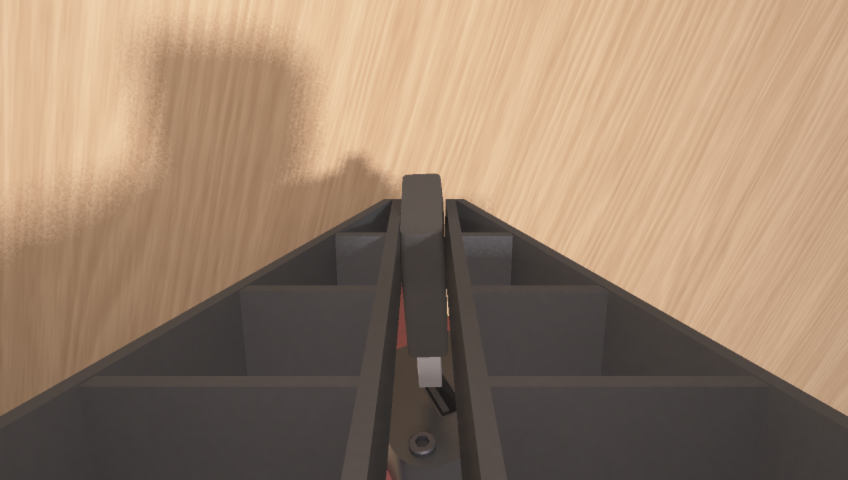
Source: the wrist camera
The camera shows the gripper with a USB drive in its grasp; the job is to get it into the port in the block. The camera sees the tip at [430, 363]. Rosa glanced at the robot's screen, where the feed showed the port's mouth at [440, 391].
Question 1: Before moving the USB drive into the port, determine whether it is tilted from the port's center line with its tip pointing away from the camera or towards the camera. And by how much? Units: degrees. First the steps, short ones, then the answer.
If it were straight, the USB drive would be seen about 44° from end-on
It's seen about 40° from end-on
Its back end leans 44 - 40 = 4° towards the camera, so its tip points away from the camera
Answer: away, 4°
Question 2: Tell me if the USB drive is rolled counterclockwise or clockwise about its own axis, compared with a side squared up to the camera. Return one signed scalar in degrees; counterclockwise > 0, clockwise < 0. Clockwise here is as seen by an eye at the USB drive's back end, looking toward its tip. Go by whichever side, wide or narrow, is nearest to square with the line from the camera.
-2
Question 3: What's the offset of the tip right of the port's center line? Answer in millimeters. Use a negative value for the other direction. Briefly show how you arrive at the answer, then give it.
Tip at [430, 363], port at [440, 391]
Gap along the axis ≈ 9.3 mm
Pushed straight in, it lands at [432, 395]
Its miss has a component of 7.8 px left
Scale that way ≈ 4.79 px/mm
Offset = 7.8 / 4.79 = 1.6 mm
Answer: -1.6
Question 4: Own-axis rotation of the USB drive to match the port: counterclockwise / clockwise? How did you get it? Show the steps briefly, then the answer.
Across its tip, its midline runs from [419, 364] to [441, 363]
Matched to the port, that would run from [420, 367] to [440, 359]
So it's rolled about 25° clockwise
Answer: counterclockwise
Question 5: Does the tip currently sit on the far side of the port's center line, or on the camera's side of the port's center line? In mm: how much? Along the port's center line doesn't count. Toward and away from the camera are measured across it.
camera's side, 0.9 mm
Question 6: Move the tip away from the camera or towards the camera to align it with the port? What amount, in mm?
away, 0.9 mm
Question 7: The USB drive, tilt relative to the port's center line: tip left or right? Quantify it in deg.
left, 1°
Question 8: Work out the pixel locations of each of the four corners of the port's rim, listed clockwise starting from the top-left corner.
[417, 375], [438, 367], [464, 407], [442, 416]
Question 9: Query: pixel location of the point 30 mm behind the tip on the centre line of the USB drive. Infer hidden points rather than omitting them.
[423, 248]
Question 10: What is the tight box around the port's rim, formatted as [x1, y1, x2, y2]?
[417, 367, 464, 416]
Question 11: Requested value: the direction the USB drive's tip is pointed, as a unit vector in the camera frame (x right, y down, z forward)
[0.04, 0.78, 0.63]
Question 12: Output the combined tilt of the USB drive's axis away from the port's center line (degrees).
4°
